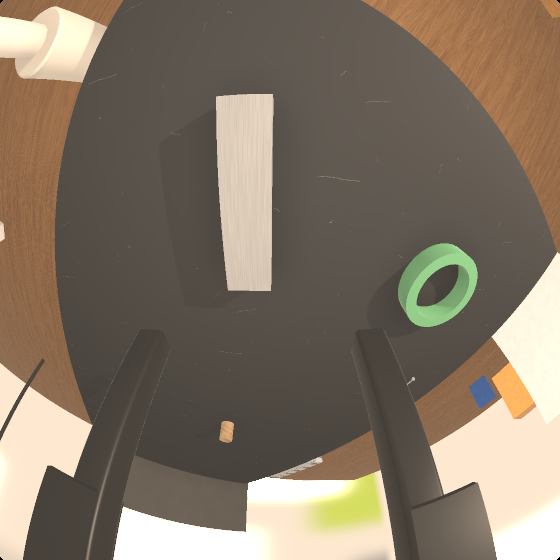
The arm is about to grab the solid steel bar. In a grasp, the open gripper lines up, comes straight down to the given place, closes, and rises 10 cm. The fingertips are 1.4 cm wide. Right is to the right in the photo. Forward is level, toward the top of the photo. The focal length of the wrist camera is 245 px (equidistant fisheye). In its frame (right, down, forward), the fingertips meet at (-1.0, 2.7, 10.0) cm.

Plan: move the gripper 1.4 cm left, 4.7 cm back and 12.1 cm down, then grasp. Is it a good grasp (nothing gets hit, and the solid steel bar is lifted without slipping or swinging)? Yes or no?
No

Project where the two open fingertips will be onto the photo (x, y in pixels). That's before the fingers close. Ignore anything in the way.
(211, 282) and (297, 281)
